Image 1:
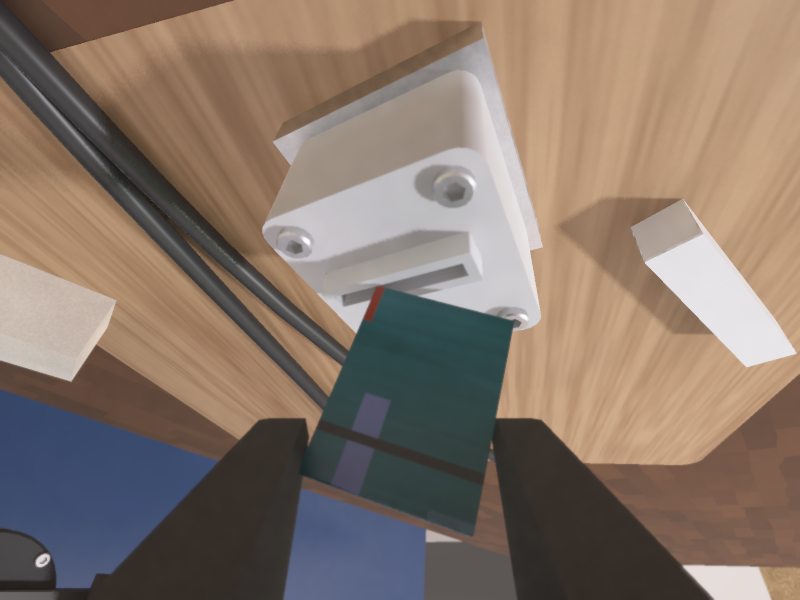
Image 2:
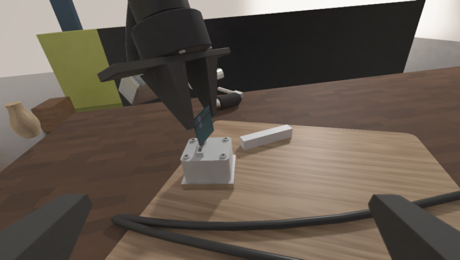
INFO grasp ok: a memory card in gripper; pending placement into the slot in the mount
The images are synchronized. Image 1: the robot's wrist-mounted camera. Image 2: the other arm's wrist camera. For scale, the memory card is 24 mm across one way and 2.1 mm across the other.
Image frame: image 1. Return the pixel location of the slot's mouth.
(397, 287)
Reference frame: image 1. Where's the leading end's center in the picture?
(443, 305)
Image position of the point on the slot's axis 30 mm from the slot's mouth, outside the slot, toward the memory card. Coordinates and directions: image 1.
(376, 463)
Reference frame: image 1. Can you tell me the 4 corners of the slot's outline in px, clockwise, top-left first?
(334, 297), (462, 263), (468, 275), (343, 306)
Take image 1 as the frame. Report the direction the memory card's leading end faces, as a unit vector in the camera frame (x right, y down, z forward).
[0.31, -0.81, 0.51]
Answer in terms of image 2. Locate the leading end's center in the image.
(206, 137)
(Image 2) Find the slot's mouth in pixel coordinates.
(202, 144)
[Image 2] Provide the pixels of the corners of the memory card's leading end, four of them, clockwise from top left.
(212, 130), (214, 130), (201, 146), (199, 145)
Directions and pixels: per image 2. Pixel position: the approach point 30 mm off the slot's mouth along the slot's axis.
(197, 116)
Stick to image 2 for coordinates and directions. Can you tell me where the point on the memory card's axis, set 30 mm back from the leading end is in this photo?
(201, 114)
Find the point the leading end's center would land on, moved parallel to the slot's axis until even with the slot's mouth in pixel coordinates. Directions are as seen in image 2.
(207, 140)
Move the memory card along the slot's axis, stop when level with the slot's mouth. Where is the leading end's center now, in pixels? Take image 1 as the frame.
(443, 292)
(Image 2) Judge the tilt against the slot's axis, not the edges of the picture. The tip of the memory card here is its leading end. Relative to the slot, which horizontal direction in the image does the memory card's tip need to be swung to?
Left
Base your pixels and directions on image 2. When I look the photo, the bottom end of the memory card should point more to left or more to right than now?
left
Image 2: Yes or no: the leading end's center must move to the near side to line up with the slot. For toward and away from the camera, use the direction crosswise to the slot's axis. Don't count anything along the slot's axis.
Yes
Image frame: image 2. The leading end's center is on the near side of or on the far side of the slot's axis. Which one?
Far side
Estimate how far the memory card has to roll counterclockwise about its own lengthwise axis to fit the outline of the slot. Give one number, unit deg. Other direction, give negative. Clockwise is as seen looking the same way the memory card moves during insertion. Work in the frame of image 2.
26.2
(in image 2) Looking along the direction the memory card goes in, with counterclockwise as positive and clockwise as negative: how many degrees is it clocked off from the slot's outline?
-26.2°
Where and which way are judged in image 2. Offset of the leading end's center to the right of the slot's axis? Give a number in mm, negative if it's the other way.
6
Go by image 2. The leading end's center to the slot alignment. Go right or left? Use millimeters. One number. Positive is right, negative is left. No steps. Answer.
-6
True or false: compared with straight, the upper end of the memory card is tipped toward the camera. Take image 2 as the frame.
True
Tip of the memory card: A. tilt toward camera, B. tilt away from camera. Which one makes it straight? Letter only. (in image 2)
A
